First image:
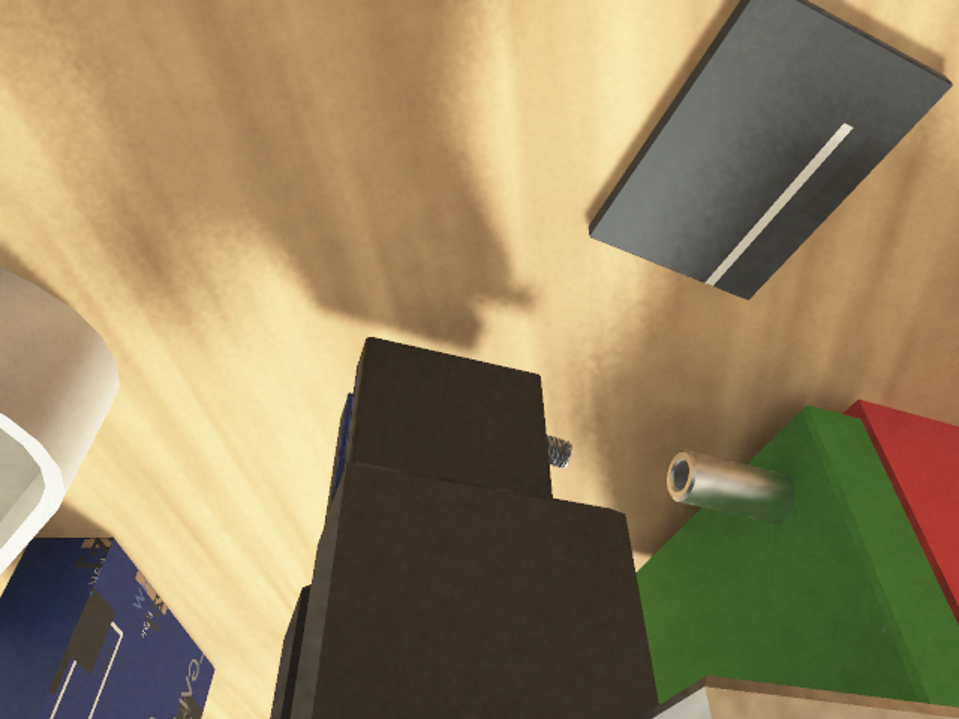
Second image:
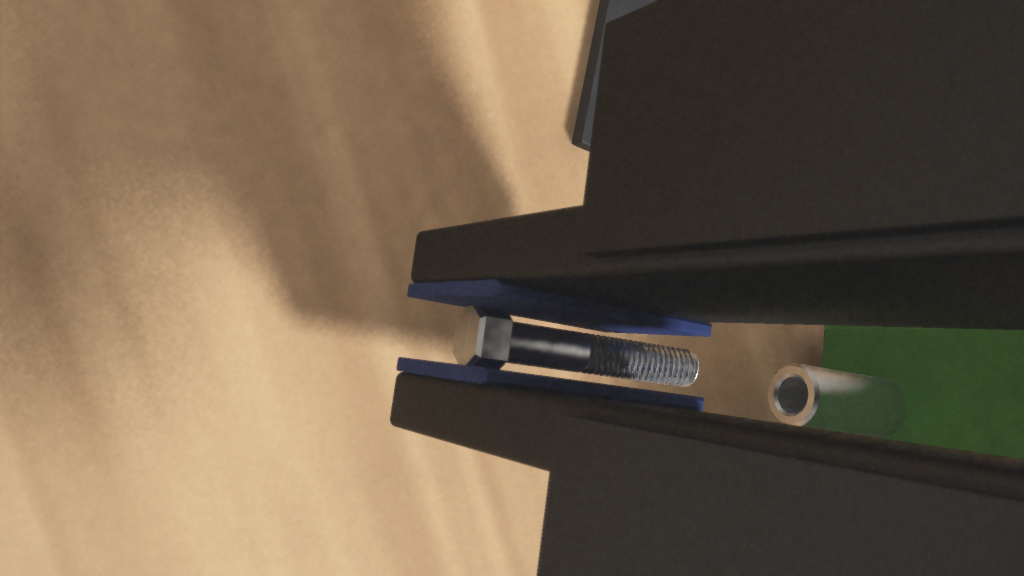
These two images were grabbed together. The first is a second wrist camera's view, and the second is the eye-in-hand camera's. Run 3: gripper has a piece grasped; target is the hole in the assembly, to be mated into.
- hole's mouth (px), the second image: [790, 394]
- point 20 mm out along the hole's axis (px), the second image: [658, 375]
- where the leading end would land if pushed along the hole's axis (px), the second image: [806, 386]
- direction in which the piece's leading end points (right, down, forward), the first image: [0.94, 0.30, 0.13]
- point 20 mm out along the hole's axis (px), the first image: [549, 444]
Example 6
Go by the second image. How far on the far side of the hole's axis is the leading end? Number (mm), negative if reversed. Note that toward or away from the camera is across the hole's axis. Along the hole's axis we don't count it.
-2.1
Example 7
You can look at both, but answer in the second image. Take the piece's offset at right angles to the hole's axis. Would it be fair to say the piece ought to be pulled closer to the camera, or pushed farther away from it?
pushed
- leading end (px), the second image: [687, 368]
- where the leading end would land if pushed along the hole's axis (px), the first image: [685, 483]
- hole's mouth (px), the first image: [679, 474]
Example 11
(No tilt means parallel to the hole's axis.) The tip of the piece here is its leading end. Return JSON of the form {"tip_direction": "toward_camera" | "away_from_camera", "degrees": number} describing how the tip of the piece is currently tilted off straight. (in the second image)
{"tip_direction": "toward_camera", "degrees": 5}
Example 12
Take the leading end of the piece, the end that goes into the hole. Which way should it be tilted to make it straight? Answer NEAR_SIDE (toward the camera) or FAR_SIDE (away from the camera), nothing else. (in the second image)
FAR_SIDE
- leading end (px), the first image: [566, 455]
